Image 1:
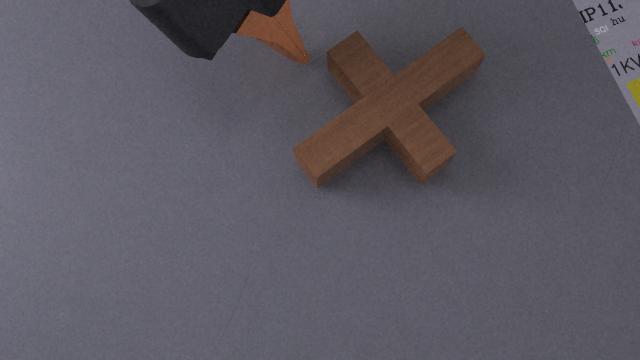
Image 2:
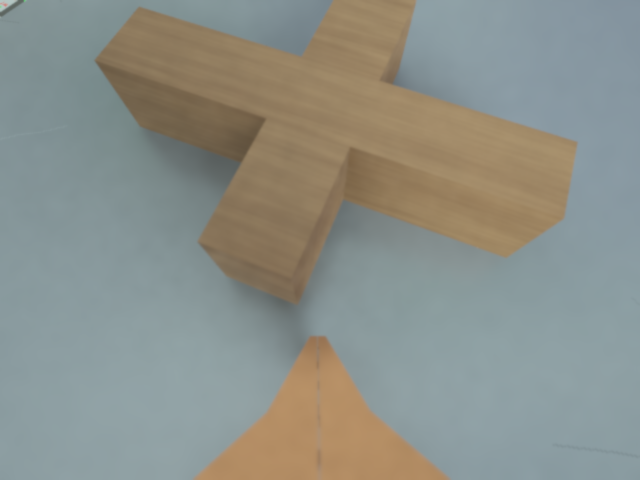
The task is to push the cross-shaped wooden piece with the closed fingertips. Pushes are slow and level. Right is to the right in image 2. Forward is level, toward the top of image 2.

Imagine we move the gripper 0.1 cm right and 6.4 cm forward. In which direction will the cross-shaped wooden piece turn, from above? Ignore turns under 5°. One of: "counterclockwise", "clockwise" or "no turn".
clockwise

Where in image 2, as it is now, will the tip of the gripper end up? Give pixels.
(320, 178)

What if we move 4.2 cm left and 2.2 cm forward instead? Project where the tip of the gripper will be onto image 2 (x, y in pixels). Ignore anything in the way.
(191, 288)
